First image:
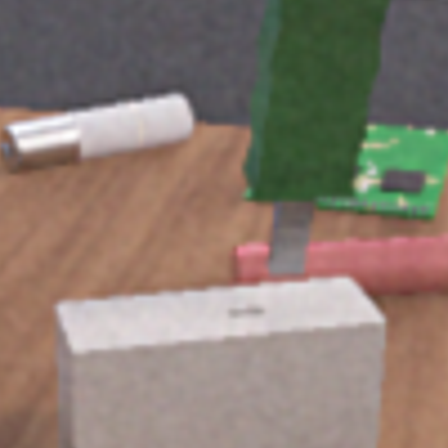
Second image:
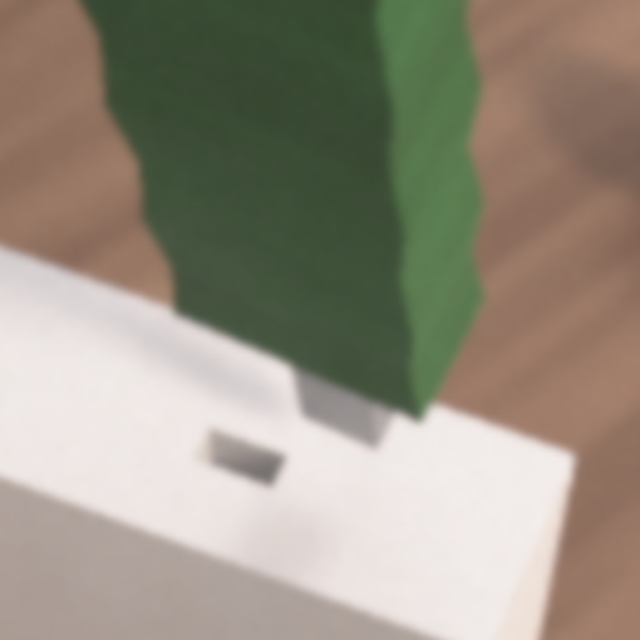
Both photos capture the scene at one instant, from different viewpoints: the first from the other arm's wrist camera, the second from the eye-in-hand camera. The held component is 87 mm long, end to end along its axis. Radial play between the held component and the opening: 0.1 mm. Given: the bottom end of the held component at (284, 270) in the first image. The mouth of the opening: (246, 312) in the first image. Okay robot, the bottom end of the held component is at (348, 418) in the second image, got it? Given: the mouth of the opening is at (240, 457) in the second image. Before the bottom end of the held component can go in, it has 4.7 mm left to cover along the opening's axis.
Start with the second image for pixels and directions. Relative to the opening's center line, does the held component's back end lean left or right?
Left

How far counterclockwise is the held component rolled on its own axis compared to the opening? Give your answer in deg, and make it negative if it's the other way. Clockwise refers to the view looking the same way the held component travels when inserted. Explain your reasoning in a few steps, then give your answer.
Across its tip, its midline runs from (310, 401) to (386, 435)
Matched to the opening, that would run from (308, 403) to (387, 432)
So it's rolled about 4° clockwise
Answer: -4

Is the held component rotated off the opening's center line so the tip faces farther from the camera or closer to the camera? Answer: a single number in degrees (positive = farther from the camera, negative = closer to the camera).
14

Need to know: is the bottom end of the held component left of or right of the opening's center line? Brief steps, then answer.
Tip at (348, 418), opening at (240, 457)
Gap along the axis ≈ 4.7 mm
Pushed straight in, it lands at (345, 468)
Its miss has a component of 105.4 px right
Scale that way ≈ 18.03 px/mm
Offset = 105.4 / 18.03 = 5.8 mm
Answer: Right
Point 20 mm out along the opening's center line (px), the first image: (251, 168)
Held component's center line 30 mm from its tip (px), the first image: (315, 73)
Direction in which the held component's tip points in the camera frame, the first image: [-0.09, 0.80, 0.59]
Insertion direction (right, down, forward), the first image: [-0.02, 0.93, 0.37]
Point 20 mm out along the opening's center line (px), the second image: (234, 211)
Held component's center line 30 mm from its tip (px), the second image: (300, 135)
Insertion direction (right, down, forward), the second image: [-0.10, 0.43, 0.90]
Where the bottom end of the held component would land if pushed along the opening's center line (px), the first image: (283, 302)

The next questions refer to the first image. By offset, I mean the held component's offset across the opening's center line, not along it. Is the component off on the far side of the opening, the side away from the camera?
Yes

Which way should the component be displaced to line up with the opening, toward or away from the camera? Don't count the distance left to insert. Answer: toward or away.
toward

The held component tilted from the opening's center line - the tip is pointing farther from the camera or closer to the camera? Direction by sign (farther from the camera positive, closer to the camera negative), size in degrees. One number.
14

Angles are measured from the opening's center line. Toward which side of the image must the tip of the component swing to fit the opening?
Right

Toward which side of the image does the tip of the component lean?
Left
